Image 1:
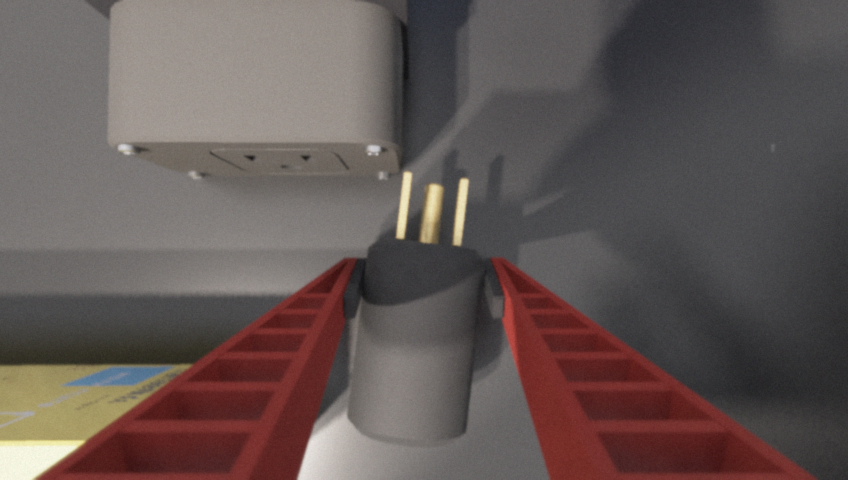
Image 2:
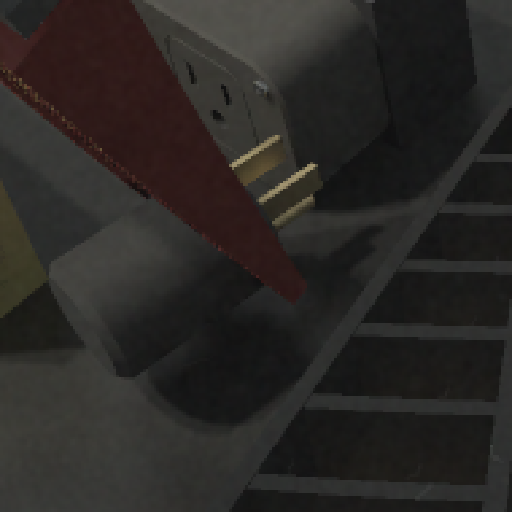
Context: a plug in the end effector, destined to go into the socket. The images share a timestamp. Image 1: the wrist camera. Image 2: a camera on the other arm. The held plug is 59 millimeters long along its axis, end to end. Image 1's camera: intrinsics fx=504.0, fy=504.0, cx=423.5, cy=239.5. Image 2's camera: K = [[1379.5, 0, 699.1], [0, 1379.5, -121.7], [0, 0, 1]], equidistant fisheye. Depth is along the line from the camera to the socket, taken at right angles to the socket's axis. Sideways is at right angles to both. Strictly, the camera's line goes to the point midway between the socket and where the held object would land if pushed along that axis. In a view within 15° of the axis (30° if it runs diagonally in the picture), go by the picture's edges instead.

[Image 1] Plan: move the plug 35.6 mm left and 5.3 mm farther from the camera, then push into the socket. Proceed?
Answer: No. Tilt the plug's rear end 7° right, pivoting on its tip. Then make that move, and guide it straight in.
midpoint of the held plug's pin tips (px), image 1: (435, 181)
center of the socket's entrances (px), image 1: (286, 162)
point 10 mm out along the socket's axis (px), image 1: (285, 204)
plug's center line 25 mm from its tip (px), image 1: (423, 285)
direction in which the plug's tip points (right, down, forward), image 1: [0.12, -0.99, 0.05]
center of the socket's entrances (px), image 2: (214, 101)
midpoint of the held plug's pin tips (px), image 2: (305, 176)
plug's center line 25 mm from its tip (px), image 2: (212, 239)
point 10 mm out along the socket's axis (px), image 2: (182, 126)
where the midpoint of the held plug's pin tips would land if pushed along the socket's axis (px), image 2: (319, 164)
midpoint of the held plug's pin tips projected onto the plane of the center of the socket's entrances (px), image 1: (435, 162)
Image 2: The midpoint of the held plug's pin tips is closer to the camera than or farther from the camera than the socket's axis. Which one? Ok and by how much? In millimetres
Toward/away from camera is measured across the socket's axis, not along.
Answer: 25.4 mm closer
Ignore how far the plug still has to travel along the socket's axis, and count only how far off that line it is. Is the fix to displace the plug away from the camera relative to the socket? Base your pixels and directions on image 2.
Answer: Yes
